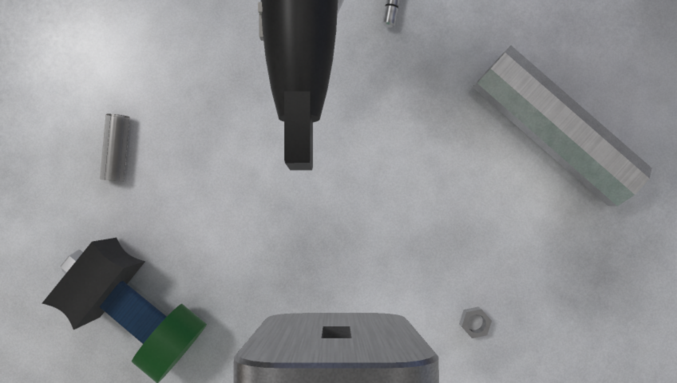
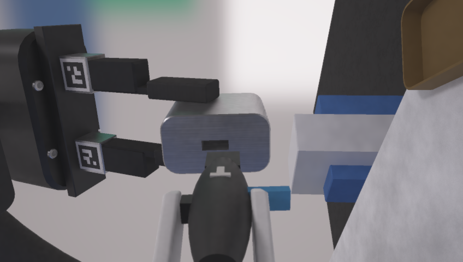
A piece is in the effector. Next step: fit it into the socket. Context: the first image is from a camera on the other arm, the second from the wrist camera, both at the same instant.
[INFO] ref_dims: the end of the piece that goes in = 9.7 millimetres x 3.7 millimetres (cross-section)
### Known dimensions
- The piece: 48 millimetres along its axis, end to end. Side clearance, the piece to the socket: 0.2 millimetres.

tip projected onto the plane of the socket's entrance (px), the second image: x=224, y=131
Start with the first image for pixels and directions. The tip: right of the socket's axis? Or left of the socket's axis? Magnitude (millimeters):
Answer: left, 5.4 mm
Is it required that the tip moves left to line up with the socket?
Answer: no
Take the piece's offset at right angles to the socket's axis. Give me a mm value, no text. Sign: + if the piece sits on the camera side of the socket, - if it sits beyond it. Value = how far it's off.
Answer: -4.0
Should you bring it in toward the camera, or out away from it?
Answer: In toward the camera
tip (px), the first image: x=299, y=166
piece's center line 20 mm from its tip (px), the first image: x=299, y=37
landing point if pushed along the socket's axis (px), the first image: x=299, y=327
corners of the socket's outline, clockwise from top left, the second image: x=201, y=140, x=228, y=139, x=228, y=149, x=202, y=150
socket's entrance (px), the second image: x=215, y=145
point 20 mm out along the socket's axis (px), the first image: x=335, y=189
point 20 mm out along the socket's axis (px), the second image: x=212, y=168
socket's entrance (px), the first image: x=336, y=332
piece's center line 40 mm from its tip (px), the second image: x=219, y=239
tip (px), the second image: x=223, y=156
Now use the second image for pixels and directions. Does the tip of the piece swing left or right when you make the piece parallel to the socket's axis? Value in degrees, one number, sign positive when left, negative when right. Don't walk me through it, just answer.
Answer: 0
